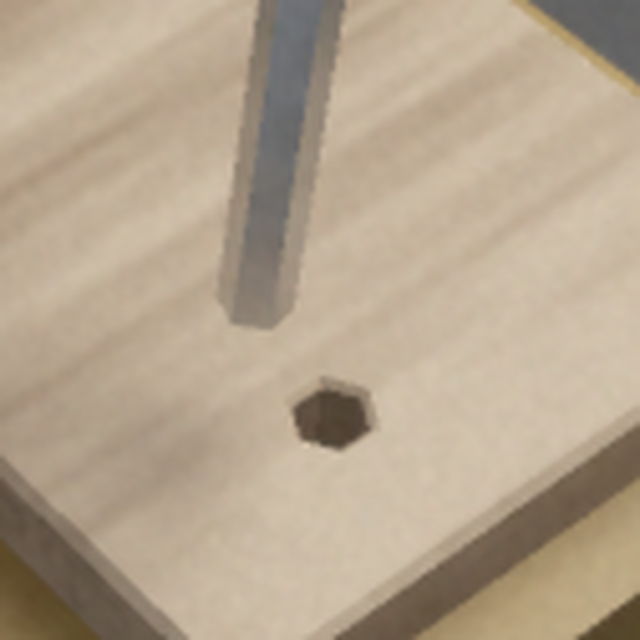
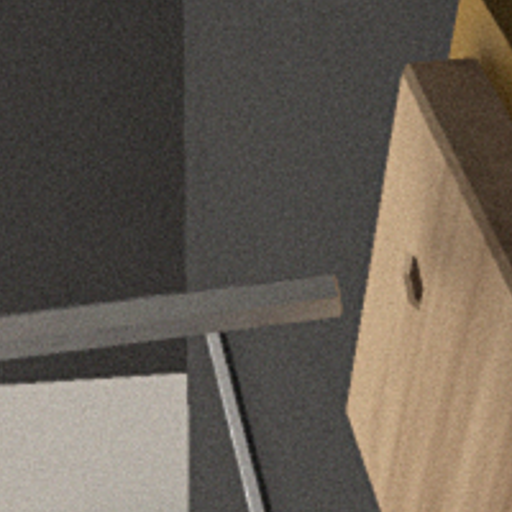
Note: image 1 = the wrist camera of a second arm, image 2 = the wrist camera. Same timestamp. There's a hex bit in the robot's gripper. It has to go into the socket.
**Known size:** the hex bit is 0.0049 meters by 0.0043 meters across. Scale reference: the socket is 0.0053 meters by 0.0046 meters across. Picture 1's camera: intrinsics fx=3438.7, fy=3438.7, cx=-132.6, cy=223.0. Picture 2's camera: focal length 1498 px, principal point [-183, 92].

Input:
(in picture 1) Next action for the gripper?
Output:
Swing the hex bit's back end 4 degrees left and 4 degrees closer to the camera, pivoting on its tip. Roll it 10 degrees clockwise, as seen from its back end. Move the hex bit 5 mm right and 1 mm closer to the camera. Then push it straight in.
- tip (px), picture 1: [254, 306]
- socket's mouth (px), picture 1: [330, 414]
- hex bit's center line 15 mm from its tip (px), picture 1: [281, 132]
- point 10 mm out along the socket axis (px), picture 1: [339, 313]
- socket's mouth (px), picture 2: [412, 280]
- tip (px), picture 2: [336, 293]
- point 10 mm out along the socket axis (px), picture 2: [315, 287]
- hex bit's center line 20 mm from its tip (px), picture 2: [138, 319]
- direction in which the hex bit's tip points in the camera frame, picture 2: [0.98, -0.15, -0.13]
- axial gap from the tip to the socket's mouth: 9 mm
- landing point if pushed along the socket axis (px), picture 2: [429, 287]
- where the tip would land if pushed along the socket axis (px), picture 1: [249, 400]
